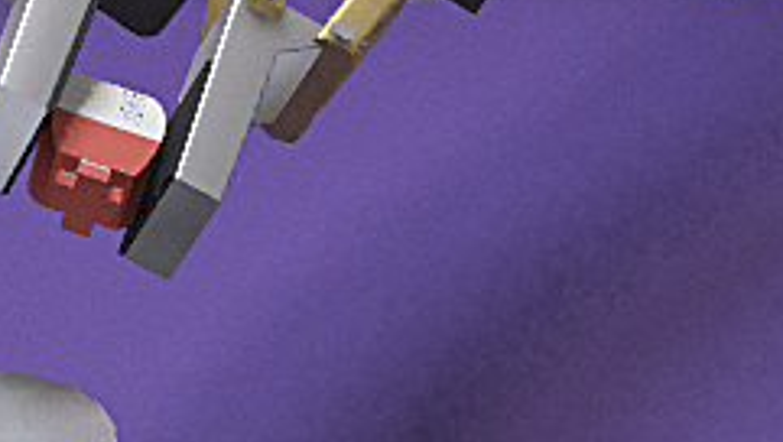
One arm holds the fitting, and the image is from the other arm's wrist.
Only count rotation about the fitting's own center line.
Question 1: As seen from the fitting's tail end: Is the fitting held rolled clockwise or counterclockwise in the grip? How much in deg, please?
10.0° clockwise
